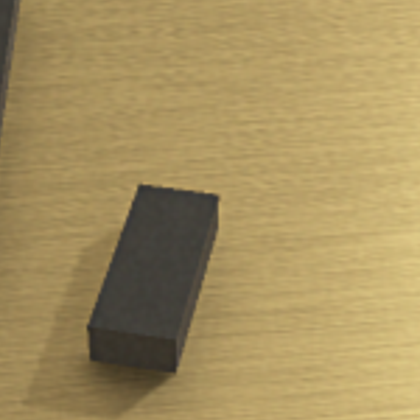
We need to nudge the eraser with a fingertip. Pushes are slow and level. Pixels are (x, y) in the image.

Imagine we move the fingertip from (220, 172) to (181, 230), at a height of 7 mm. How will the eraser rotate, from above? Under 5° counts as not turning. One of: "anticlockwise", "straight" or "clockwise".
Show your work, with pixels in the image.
In the image, it goes mostly down.
The center of mass is at (156, 274).
The push's line passes through the center of mass.
Pushing down, through the center of mass, slides it with almost no turn.
Answer: straight
